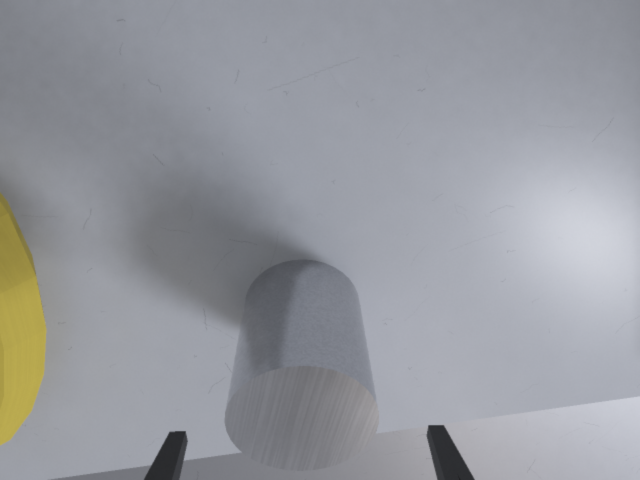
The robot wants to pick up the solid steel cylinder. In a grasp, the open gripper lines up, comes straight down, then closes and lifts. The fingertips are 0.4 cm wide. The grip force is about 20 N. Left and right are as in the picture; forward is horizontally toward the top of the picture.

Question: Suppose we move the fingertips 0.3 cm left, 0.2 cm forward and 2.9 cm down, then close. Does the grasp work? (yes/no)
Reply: yes
